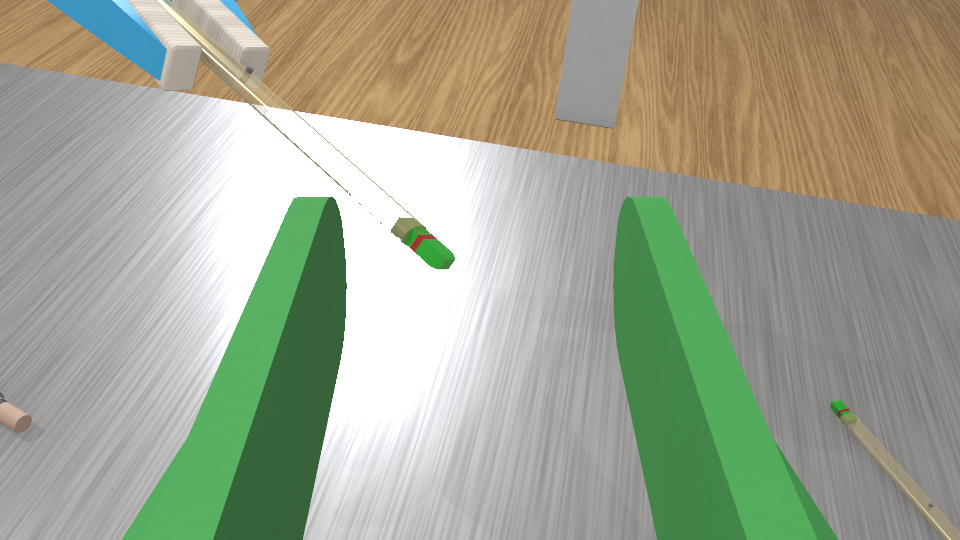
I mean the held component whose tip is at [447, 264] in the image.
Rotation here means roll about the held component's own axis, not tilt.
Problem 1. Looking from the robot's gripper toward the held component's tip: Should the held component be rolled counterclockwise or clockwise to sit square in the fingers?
Clockwise
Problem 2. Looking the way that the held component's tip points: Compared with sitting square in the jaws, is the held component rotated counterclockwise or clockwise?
Counterclockwise
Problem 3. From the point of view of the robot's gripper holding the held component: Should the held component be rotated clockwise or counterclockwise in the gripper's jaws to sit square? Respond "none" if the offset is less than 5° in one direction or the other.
Clockwise
